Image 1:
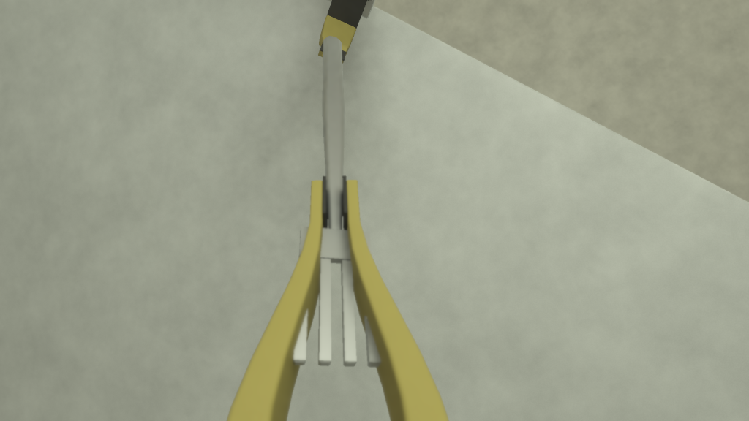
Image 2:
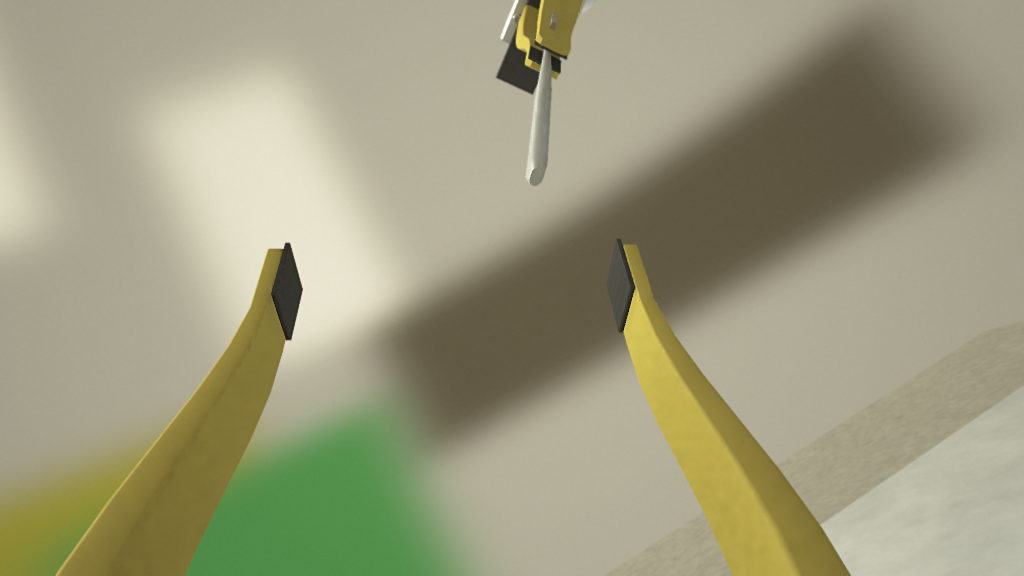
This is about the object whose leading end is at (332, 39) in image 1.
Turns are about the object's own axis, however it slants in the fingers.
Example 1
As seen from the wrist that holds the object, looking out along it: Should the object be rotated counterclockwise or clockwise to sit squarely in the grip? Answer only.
Counterclockwise
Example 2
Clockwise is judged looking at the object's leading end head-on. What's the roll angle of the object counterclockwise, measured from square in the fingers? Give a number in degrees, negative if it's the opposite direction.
+9
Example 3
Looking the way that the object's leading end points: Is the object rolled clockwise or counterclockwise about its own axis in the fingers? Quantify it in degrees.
Clockwise, 9 degrees
